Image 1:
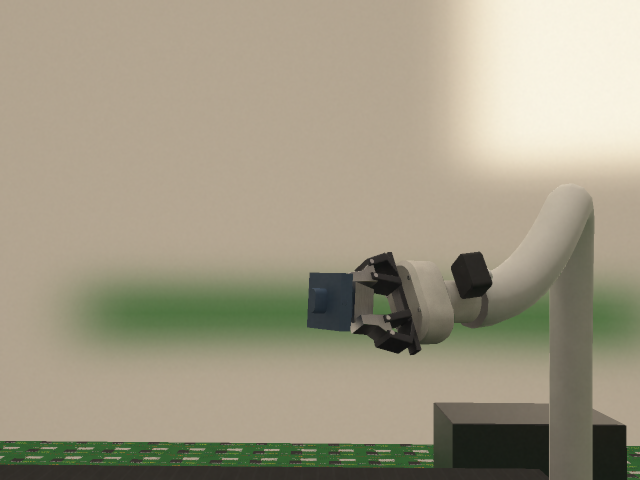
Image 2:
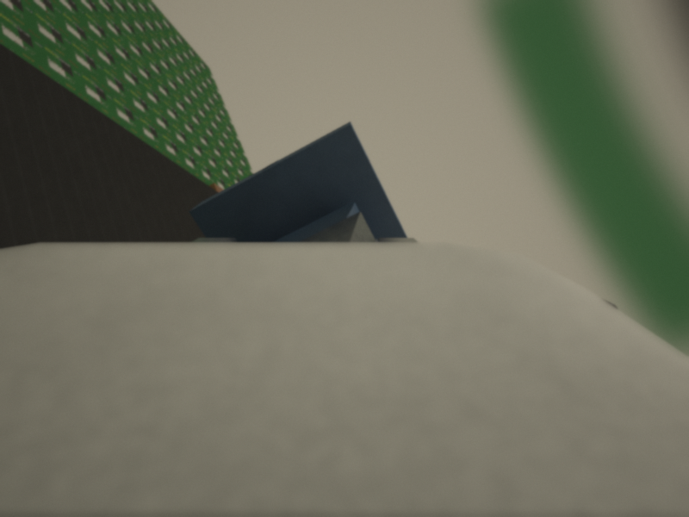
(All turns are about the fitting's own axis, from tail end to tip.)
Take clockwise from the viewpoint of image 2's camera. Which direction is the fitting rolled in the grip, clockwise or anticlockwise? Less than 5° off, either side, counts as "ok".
anticlockwise
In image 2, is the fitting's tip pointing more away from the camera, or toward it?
away
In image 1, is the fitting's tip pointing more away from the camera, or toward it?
toward
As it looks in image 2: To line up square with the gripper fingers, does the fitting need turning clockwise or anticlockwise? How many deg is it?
clockwise, 27°
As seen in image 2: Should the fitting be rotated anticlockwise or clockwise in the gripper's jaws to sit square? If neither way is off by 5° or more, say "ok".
clockwise
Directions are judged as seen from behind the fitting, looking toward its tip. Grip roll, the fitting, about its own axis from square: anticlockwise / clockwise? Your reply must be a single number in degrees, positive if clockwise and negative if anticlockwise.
-27
